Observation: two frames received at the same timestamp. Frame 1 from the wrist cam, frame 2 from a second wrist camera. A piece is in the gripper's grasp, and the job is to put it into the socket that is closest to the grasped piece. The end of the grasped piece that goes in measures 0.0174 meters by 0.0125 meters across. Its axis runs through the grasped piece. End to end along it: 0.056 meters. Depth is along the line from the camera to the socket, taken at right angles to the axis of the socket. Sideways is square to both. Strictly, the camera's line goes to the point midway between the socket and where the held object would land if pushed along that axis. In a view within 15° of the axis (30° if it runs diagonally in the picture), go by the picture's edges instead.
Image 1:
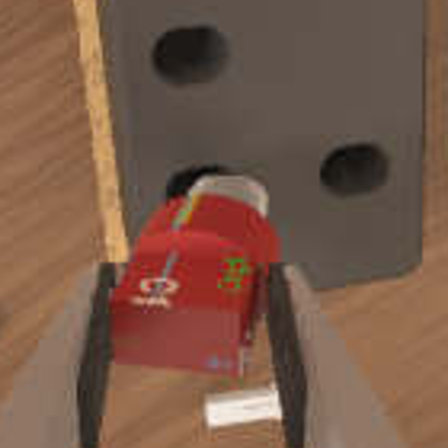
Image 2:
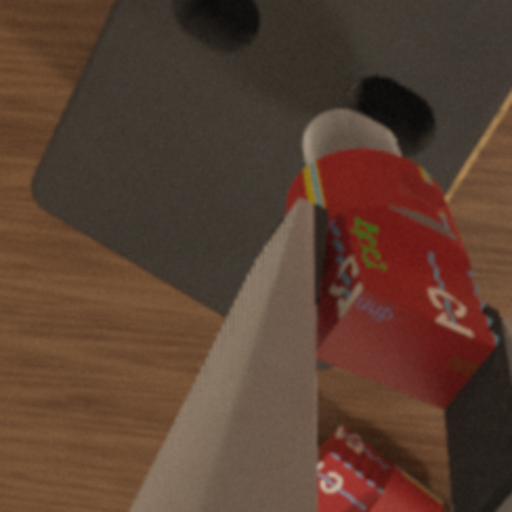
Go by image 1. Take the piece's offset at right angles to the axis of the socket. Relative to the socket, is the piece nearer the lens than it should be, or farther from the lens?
Nearer
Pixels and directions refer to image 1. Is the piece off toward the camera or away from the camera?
toward the camera
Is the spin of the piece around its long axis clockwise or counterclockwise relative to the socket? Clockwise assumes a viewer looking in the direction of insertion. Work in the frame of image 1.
Clockwise
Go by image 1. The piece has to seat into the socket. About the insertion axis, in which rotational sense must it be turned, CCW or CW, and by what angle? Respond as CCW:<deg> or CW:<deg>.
CCW:4.2
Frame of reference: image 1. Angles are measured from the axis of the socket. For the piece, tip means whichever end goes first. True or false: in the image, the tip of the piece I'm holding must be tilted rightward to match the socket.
False
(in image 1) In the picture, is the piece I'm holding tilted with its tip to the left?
No
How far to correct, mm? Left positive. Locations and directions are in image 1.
4.3 mm
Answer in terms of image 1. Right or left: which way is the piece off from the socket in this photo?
It's off to the right.
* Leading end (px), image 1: [229, 200]
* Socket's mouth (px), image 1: [202, 193]
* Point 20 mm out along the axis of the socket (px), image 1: [221, 227]
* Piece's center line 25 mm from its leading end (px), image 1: [209, 251]
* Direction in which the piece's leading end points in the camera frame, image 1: [0.19, -0.35, 0.92]
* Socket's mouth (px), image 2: [388, 116]
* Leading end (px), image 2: [350, 144]
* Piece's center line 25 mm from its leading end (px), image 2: [370, 221]
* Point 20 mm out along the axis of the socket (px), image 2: [369, 148]
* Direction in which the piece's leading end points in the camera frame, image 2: [-0.16, -0.46, 0.87]
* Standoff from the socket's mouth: 1.45 cm
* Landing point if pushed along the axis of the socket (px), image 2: [365, 122]
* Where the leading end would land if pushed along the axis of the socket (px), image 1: [215, 177]
